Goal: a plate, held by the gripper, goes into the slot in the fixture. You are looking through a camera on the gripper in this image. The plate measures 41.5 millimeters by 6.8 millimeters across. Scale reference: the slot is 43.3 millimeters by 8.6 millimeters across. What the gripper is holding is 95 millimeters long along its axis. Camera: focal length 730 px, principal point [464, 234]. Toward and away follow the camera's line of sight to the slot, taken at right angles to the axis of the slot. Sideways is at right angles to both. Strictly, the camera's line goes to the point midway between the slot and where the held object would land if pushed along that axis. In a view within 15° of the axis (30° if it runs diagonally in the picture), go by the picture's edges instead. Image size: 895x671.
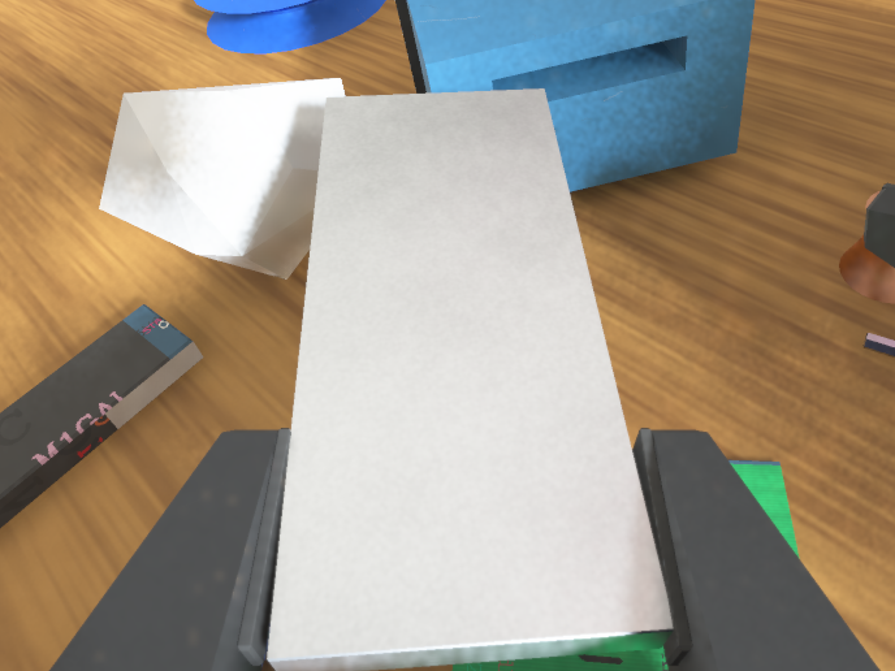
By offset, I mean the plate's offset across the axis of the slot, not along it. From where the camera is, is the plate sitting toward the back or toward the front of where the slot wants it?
front

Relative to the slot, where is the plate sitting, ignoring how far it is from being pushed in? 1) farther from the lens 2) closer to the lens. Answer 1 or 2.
2

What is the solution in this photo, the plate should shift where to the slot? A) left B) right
B

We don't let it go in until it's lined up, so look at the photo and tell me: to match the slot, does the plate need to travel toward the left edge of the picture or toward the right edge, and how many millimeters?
Toward the right edge, 31.2 mm

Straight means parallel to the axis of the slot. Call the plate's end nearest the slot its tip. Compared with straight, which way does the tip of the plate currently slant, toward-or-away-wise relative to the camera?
Toward the camera

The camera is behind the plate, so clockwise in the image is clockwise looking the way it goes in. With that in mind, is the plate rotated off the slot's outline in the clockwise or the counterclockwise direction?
It's rotated off in the clockwise direction.

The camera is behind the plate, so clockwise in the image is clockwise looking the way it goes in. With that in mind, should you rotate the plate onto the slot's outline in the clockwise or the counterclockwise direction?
Rotate it in the counterclockwise direction.
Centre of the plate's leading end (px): [436, 106]
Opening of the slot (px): [590, 75]
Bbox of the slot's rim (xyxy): [491, 35, 687, 113]
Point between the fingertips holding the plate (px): [464, 439]
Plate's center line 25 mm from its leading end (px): [442, 195]
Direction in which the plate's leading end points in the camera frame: [-0.07, -0.72, 0.69]
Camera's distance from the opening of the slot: 16.6 cm
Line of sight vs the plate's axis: 36.6°
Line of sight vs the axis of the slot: 34.8°
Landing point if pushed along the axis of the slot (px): [426, 71]
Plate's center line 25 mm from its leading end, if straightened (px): [457, 184]
